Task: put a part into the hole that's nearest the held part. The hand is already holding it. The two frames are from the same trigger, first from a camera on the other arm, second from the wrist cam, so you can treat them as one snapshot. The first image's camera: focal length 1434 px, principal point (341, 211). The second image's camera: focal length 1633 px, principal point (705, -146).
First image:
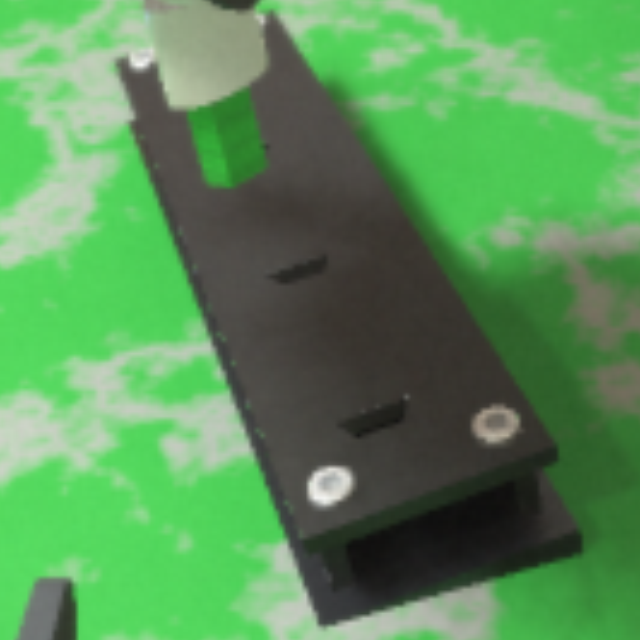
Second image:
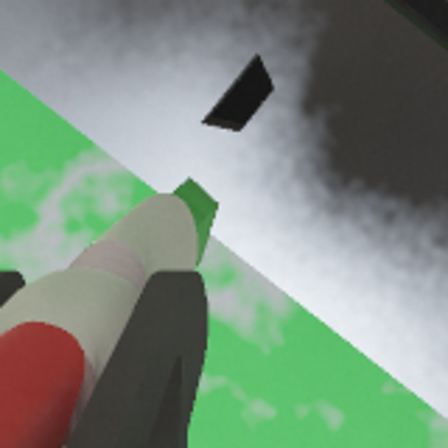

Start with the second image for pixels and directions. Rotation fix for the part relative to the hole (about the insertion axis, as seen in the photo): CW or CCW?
CW

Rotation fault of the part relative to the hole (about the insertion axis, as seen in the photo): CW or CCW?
CCW

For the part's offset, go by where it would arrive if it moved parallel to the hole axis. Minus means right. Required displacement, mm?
1.4 mm

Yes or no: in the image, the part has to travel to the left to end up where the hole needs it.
Yes

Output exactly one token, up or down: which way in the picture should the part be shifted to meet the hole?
up

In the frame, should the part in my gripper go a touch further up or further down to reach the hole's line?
up
